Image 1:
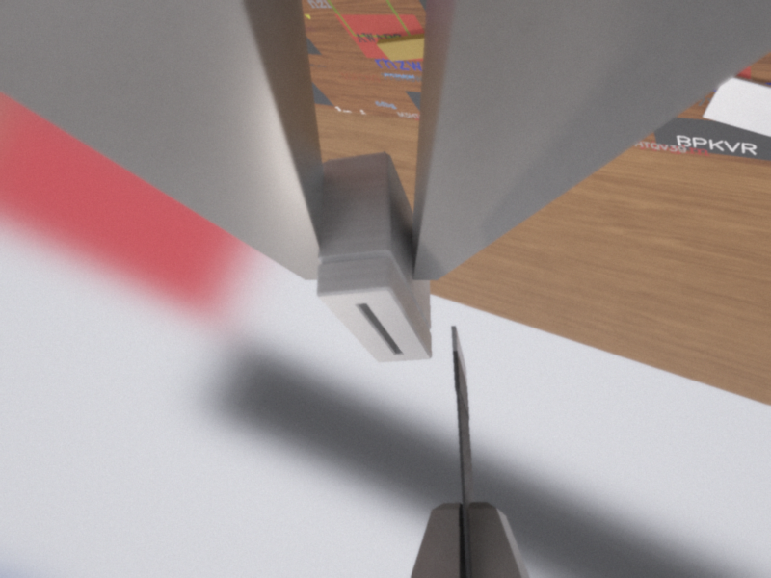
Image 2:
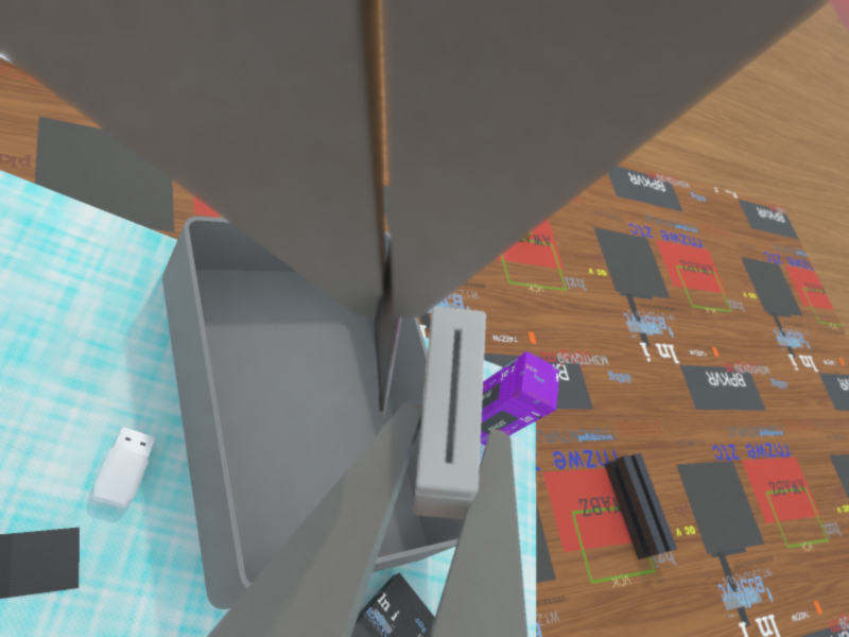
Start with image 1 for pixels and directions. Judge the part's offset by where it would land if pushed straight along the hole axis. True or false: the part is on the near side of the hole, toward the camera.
False

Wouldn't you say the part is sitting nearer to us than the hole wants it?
No

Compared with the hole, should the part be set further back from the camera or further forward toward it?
Further forward

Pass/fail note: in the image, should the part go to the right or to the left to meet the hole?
To the left

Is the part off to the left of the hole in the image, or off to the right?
It's off to the right.
